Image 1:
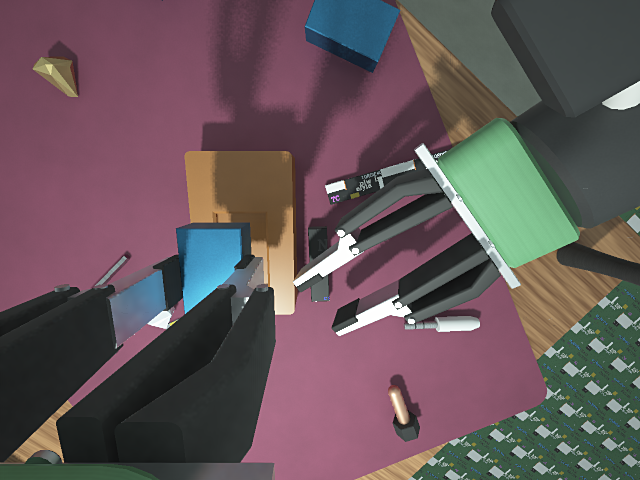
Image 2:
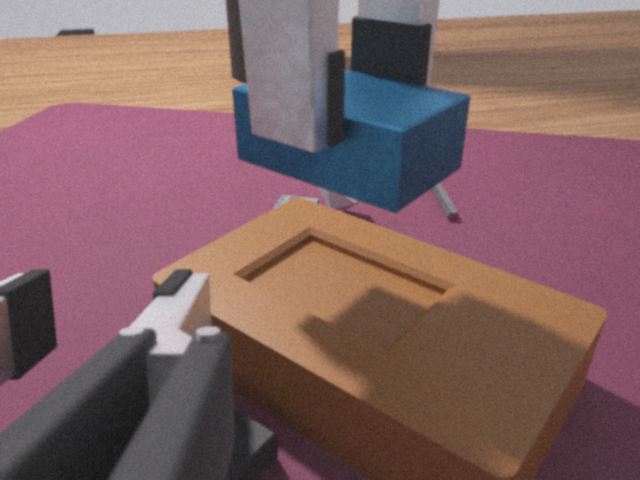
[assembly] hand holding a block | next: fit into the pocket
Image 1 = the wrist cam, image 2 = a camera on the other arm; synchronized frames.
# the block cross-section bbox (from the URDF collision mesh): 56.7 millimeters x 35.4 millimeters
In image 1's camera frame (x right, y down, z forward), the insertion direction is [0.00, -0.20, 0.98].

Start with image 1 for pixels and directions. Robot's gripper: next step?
It's lined up and straight, so push it straight in.
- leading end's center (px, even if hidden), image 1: (224, 266)
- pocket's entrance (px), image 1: (242, 251)
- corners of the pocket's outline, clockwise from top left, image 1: (215, 213), (264, 213), (267, 287), (220, 287)
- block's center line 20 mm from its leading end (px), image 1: (213, 276)
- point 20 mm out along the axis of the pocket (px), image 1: (234, 258)
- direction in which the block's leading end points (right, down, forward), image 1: [0.00, -0.20, 0.98]
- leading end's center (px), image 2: (347, 165)
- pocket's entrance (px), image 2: (342, 279)
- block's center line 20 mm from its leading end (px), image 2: (348, 99)
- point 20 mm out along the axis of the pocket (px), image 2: (343, 228)
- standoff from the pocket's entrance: 42 mm
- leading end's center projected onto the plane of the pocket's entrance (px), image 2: (344, 280)
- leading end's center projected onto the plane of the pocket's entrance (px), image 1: (242, 250)
